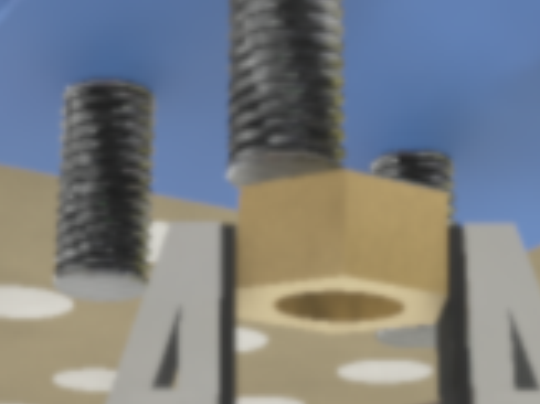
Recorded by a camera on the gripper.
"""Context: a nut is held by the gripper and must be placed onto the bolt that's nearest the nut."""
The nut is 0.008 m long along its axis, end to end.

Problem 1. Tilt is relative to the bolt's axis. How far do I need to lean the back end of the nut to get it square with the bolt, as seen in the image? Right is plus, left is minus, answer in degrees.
2°
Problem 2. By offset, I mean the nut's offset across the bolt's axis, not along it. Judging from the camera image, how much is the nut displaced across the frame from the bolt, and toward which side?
4.4 mm toward the right
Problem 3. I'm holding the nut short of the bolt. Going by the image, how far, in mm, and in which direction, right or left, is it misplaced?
4.4 mm, right
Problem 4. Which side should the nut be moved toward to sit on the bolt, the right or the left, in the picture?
left
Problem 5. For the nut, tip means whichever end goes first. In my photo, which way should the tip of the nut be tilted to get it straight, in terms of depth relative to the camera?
Away from the camera
